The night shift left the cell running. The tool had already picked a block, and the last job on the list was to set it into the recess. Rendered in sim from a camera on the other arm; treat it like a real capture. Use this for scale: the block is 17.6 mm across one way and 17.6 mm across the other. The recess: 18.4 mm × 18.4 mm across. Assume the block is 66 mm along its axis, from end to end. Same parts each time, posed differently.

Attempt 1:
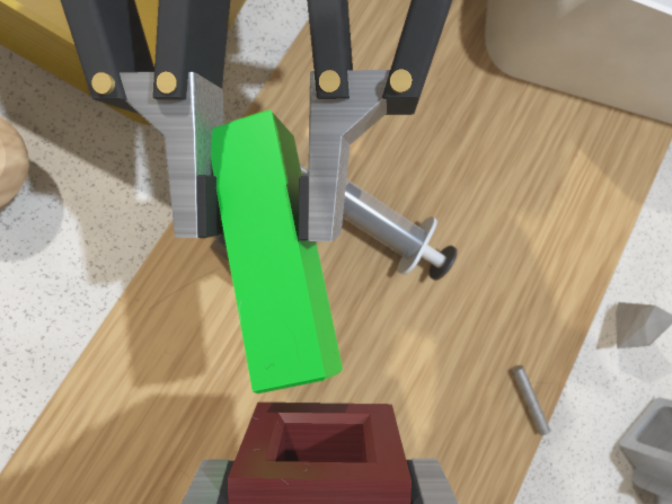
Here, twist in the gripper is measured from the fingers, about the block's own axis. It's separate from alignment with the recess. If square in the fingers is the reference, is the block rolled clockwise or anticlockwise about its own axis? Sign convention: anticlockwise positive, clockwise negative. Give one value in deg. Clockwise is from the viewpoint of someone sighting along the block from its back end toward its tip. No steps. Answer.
-8
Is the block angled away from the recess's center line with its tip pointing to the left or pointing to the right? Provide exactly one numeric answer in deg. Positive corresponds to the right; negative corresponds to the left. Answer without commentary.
12
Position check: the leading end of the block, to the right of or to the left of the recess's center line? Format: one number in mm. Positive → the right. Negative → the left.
-5.1
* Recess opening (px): (322, 435)

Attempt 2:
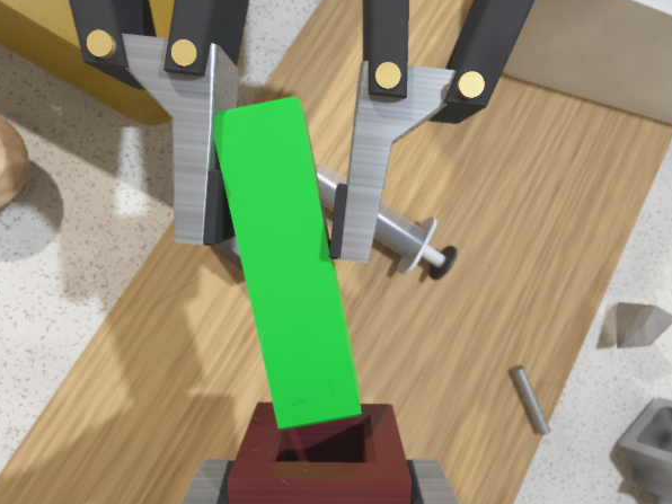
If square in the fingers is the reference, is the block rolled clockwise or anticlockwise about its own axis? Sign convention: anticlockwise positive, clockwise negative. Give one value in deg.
0
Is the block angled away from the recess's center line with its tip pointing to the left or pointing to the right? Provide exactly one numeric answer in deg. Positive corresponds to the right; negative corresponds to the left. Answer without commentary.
12
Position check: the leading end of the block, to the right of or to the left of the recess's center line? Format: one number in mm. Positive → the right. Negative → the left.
-0.2
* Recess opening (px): (322, 435)
